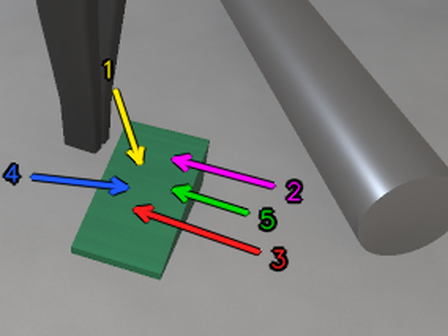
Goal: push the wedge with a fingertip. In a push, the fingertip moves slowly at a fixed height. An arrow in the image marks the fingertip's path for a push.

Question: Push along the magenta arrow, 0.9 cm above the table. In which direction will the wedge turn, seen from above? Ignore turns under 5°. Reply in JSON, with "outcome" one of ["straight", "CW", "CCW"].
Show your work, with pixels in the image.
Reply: The push goes from (272, 185) to (175, 159).
In the image, it goes mostly left.
The center of mass is at (148, 190).
The push's line passes above the center of mass.
Pushing left, above the center of mass, turns it counterclockwise.
Answer: {"outcome": "CCW"}
